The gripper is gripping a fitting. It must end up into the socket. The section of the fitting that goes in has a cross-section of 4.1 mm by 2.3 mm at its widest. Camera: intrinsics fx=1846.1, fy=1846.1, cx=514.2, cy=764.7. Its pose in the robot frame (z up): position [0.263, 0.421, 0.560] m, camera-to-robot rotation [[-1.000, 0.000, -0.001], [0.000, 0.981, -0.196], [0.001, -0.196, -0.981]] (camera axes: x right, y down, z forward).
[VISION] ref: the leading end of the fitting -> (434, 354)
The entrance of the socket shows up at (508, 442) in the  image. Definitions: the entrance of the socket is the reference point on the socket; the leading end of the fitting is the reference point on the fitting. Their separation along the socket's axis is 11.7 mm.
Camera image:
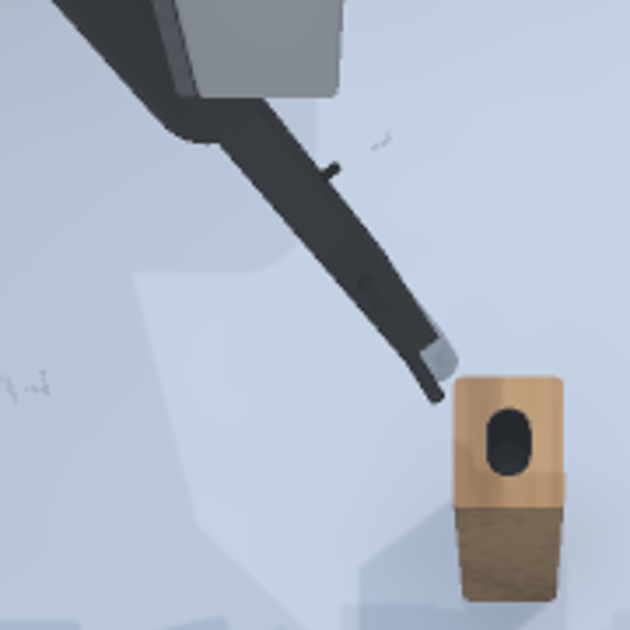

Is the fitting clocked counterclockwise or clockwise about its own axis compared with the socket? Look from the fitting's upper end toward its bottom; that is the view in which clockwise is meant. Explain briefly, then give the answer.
Across its bottom, its midline runs from (418, 366) to (450, 343)
Matched to the socket, that would run from (416, 358) to (452, 351)
So it's rolled about 30° counterclockwise
Answer: counterclockwise
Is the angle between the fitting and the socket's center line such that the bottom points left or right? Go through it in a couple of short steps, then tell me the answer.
Bottom at (434, 354)
20 mm back along its center line: (277, 162)
If it were straight, that would be at (417, 185)
The difference has a component of 141.1 px left
At about 20.29 px/mm, that's 141.1 / 20.29 = 7.0 mm
Its upper end leans asin(7.0 / 20) = 20° that way, so its bottom points right
Answer: right
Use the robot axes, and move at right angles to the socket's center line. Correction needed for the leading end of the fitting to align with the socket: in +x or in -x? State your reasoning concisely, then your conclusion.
Move right ≈ 4.3 mm, along [-1.00, -0.06, 0.00]
Move away from the camera ≈ -1.2 mm, along [0.06, -1.00, 0.00]
x: 4.3 × -1.0 + -1.2 × 0.06 = -4.4 mm
Answer: -x
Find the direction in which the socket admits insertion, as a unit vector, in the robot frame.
[0.00, 0.00, -1.00]
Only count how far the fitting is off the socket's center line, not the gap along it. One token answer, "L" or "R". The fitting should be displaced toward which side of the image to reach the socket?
R
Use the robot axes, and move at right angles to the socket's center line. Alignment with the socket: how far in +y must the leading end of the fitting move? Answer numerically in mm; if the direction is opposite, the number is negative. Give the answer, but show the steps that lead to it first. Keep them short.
Move right ≈ 4.3 mm, along [-1.00, -0.06, 0.00]
Move away from the camera ≈ -1.2 mm, along [0.06, -1.00, 0.00]
y: 4.3 × -0.06 + -1.2 × -1.0 = 0.9 mm
Answer: 0.9
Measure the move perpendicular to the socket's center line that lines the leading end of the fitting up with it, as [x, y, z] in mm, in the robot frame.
[-4.4, 0.9, 0.0]
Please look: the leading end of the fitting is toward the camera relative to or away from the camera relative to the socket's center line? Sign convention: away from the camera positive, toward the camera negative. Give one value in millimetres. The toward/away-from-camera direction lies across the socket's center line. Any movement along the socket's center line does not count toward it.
1.2
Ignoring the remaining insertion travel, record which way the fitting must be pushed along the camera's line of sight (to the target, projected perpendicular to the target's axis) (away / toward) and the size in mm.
Toward, 1.2 mm
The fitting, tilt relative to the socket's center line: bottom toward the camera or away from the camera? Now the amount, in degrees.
toward, 7°
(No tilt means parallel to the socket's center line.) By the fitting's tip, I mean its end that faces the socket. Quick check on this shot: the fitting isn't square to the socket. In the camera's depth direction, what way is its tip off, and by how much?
Toward the camera, 7°
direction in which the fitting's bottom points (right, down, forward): [0.35, 0.28, 0.89]
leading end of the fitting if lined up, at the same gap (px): (508, 369)
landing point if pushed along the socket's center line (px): (442, 428)
